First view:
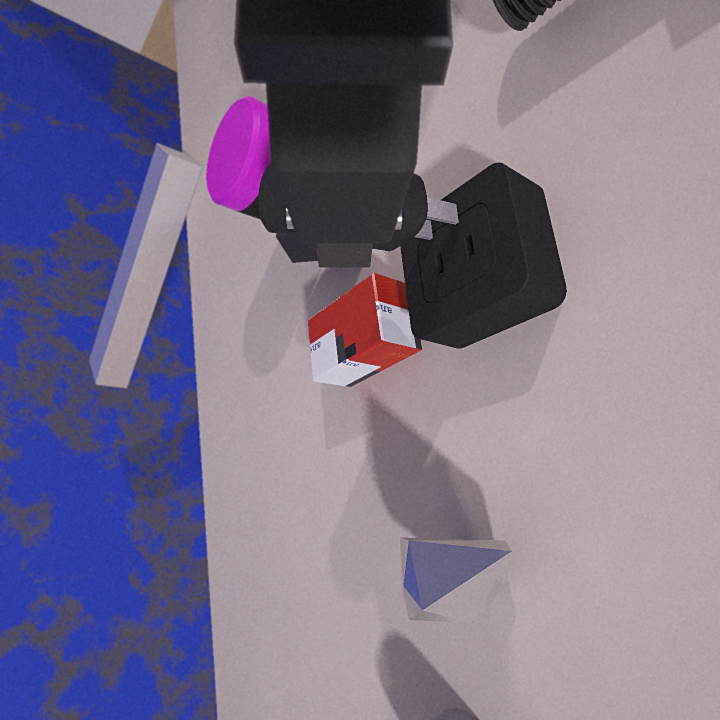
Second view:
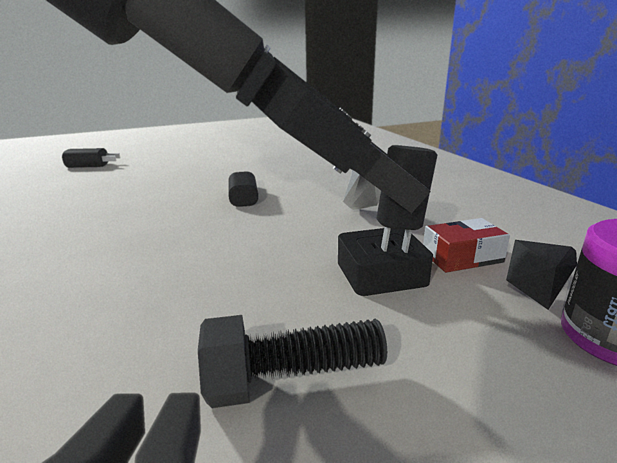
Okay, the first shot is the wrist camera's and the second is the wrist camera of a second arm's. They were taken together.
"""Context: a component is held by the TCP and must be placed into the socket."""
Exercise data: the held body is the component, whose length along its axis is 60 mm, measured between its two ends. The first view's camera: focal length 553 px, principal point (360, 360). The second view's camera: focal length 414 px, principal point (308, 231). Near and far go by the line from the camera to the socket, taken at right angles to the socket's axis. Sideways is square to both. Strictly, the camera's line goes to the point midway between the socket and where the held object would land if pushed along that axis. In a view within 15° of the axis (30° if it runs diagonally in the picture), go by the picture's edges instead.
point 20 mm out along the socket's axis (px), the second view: (386, 213)
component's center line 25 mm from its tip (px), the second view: (401, 209)
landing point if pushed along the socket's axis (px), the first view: (446, 223)
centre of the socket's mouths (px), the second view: (384, 244)
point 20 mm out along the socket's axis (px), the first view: (409, 236)

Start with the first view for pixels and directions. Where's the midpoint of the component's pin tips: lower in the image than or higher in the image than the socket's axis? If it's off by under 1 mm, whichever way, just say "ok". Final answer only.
higher

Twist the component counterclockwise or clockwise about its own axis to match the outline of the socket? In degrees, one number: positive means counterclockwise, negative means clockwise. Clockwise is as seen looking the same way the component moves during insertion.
7

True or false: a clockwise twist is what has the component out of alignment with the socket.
True

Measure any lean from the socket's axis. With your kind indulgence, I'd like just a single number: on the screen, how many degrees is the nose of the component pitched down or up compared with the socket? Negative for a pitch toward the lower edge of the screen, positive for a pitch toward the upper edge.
+9°

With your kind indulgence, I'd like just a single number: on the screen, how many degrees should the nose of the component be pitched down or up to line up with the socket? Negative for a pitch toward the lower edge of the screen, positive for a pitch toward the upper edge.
-9°
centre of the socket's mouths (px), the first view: (453, 254)

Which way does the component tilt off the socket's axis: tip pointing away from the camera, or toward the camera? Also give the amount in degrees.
3° toward

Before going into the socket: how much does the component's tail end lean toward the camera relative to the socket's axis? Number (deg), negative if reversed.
-3
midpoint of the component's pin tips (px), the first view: (443, 222)
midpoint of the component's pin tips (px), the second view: (394, 250)
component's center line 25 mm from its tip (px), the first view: (380, 209)

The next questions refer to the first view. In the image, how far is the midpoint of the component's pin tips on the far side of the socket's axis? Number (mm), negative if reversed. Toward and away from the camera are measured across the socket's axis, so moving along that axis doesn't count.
9.0

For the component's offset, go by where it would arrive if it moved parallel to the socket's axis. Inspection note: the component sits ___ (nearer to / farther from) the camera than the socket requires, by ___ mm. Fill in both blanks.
Farther from, 9.0 mm
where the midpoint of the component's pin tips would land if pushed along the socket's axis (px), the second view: (393, 252)
